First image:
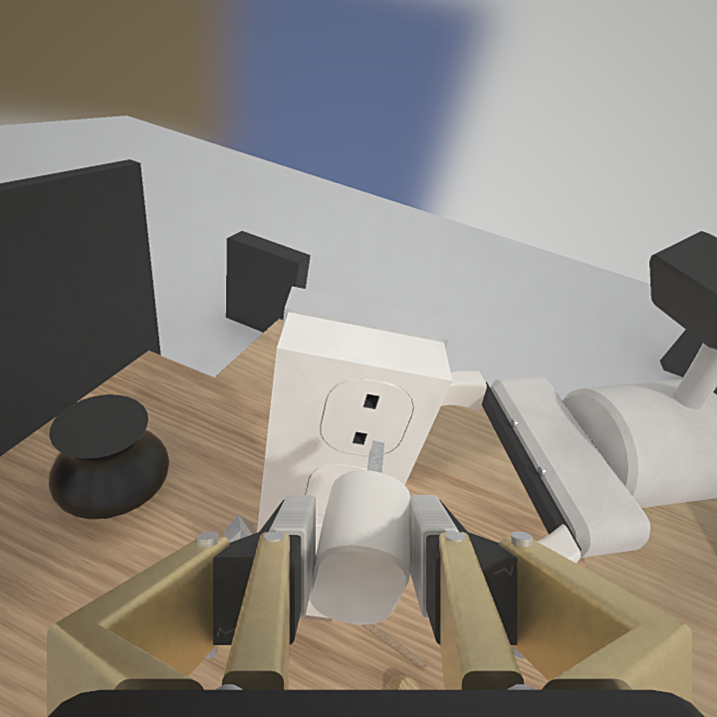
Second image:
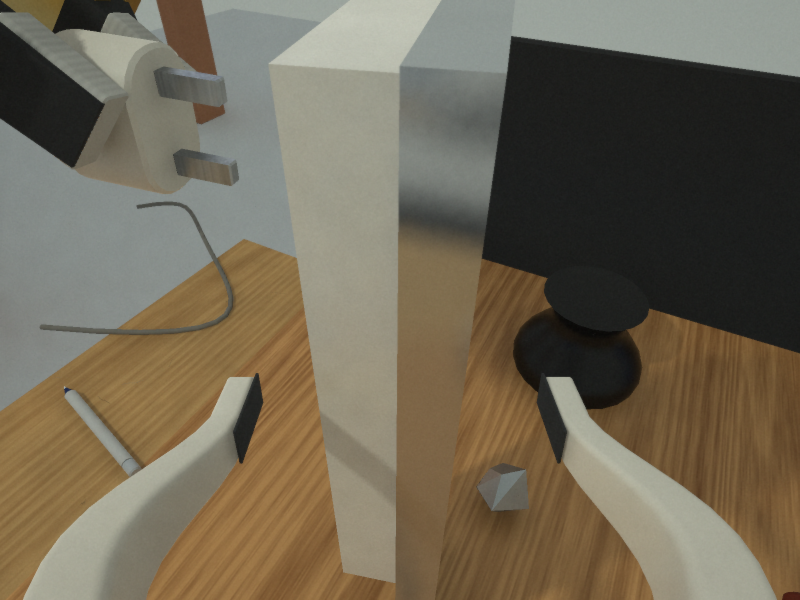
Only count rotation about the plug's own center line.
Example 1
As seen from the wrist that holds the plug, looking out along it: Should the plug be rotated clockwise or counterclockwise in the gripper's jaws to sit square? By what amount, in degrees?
11 deg counterclockwise
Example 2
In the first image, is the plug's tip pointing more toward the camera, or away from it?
Away
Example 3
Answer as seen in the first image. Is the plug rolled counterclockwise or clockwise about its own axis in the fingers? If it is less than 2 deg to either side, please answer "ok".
Clockwise
